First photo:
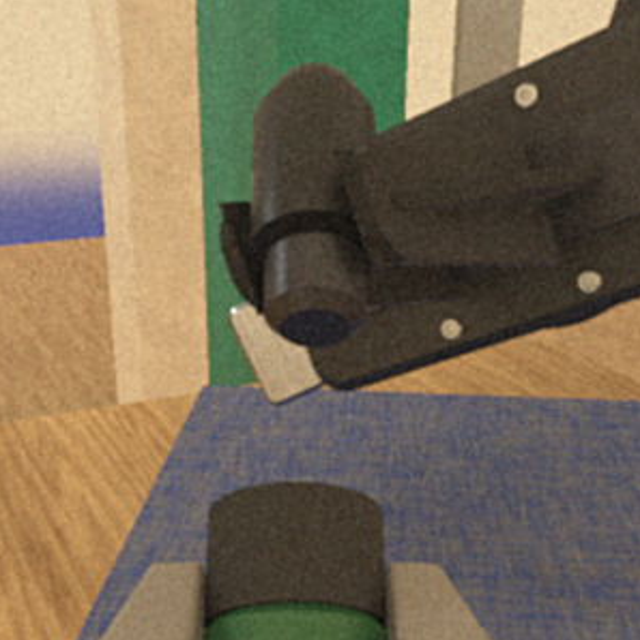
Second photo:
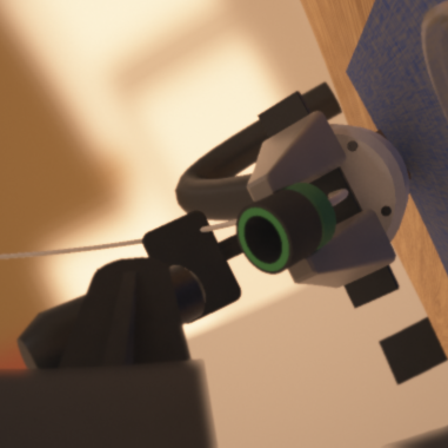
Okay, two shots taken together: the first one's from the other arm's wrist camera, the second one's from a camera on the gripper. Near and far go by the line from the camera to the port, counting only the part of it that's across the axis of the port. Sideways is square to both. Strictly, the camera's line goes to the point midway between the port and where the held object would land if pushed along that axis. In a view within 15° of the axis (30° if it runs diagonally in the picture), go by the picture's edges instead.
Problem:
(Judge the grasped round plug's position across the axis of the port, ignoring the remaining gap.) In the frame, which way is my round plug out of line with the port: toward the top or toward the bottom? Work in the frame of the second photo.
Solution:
bottom
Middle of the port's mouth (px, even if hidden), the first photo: (295, 517)
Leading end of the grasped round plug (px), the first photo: (315, 329)
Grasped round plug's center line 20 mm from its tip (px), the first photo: (314, 221)
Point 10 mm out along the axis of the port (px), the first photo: (295, 449)
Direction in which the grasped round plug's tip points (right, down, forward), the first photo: [0.00, 0.88, -0.48]
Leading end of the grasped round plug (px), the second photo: (191, 287)
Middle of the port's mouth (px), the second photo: (262, 239)
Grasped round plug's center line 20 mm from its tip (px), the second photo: (129, 319)
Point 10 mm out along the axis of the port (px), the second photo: (239, 252)
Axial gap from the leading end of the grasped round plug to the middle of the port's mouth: 29.5 mm
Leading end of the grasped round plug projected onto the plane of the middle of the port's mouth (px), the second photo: (266, 248)
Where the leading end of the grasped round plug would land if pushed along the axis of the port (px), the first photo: (317, 516)

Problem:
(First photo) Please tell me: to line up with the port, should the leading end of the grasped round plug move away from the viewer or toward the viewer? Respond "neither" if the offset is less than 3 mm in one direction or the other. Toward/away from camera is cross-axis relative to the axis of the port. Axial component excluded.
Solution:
neither

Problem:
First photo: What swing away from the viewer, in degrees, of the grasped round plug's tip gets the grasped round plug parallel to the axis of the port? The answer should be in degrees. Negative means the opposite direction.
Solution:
0
